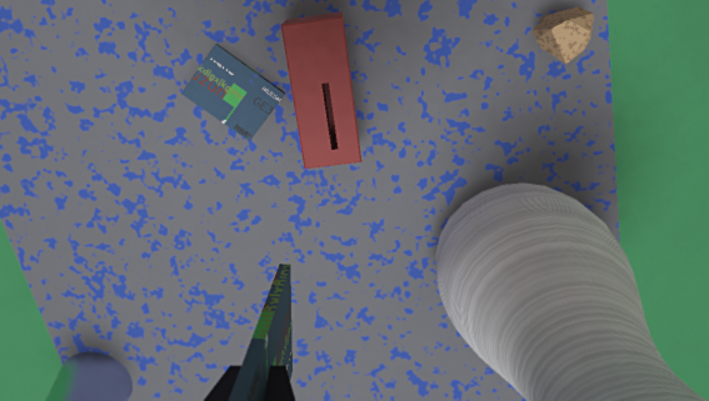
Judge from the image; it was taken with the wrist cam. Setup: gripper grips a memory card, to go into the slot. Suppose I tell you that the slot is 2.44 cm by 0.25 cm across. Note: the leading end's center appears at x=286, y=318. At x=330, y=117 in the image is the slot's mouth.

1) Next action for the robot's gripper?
Swing the memory card's rear end 5° right, pivoting on its leading end. Twist it 8° counterclockwise, as seen from its rear end. Shift the memory card 5 mm right and 17 mm towards the camera. Then slide it straight in.
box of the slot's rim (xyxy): [321, 82, 338, 150]
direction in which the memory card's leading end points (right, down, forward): [0.13, -0.25, 0.96]
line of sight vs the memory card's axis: 40°
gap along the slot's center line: 82 mm
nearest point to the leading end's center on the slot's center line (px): x=323, y=244
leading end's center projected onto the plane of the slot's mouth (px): x=309, y=160
